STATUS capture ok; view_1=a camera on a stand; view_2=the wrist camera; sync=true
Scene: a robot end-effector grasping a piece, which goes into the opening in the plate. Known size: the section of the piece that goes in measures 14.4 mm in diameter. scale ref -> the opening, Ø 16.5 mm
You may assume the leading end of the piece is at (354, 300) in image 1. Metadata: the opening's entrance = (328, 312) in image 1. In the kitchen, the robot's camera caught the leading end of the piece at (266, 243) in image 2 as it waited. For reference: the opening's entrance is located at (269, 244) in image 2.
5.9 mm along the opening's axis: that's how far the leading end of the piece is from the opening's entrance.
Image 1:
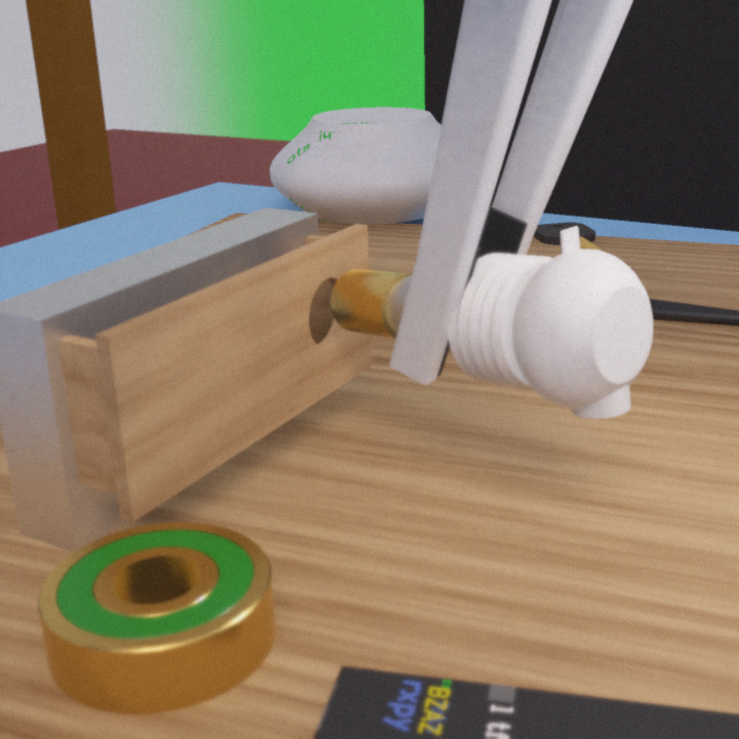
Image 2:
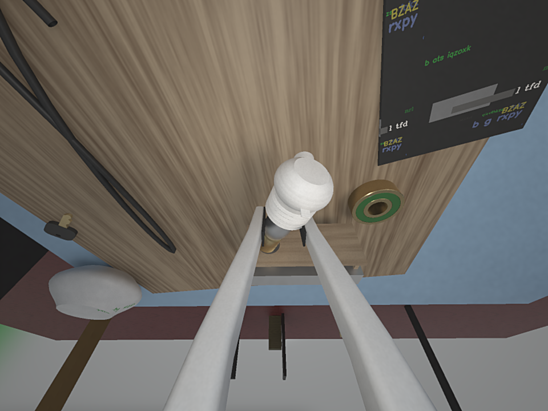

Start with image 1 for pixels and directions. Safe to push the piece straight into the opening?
Not yet. Tilt the piece's rear end 20.4° further from the camera, pivoting on its tip. Shift the piece 3.8 mm toward the bottom of the picture. Then slide it straight in.
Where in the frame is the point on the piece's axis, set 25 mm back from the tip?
(428, 309)
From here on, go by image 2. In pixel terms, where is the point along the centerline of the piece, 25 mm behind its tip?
(276, 226)
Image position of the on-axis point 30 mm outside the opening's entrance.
(267, 218)
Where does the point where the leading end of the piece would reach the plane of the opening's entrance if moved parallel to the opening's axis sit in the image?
(266, 248)
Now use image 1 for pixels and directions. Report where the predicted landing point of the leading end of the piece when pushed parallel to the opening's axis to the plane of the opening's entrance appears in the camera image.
(332, 296)
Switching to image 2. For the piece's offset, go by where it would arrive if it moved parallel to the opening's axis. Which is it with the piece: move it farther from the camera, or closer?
Move it farther from the camera, 3.1 mm.
